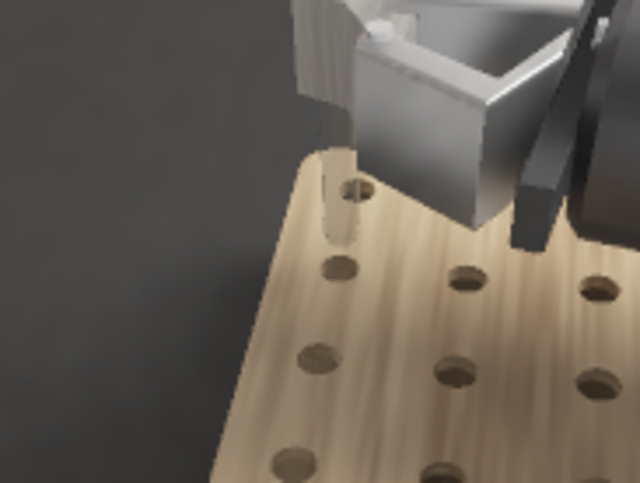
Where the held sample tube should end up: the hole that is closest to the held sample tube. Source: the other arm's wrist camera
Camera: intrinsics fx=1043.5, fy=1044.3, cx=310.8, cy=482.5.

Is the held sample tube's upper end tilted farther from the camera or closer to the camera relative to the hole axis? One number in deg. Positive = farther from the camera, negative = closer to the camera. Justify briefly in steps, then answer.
If it were straight, the held sample tube would be seen about 51° from end-on
It's seen about 51° from end-on
Its upper end leans 51 - 51 = 0°
So: 0

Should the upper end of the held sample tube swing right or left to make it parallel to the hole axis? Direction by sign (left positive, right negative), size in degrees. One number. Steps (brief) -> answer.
Leading end at (341, 243)
30 mm back along its center line: (338, 131)
If it were straight, that would be at (338, 132)
The difference has a component of 0.1 px right
At about 4.67 px/mm, that's 0.1 / 4.67 = 0.0 mm
Its upper end leans asin(0.0 / 30) = 0° that way
So: 0

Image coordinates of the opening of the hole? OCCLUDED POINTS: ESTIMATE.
(339, 268)

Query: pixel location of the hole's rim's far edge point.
(338, 255)

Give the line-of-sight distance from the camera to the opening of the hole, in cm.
25.9 cm

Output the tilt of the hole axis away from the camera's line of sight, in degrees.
49°

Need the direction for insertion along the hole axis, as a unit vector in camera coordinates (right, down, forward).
[0.04, 0.61, 0.79]

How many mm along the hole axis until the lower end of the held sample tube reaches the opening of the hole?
7.9 mm

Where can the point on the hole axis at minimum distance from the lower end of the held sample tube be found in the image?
(338, 242)

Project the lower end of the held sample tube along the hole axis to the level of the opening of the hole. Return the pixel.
(342, 269)
